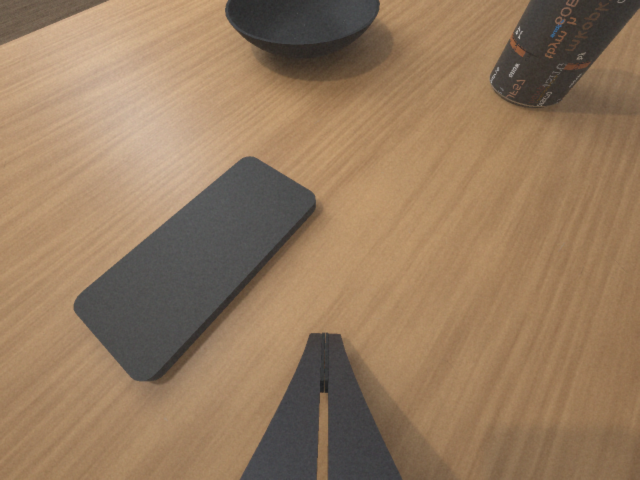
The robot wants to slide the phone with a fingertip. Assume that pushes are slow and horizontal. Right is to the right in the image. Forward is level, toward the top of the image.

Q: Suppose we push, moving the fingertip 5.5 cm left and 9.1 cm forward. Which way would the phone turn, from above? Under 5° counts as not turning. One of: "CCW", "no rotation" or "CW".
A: CCW

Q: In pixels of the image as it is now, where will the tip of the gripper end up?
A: [247, 202]

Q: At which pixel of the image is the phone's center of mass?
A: [209, 248]

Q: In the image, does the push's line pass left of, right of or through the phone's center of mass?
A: Right of it
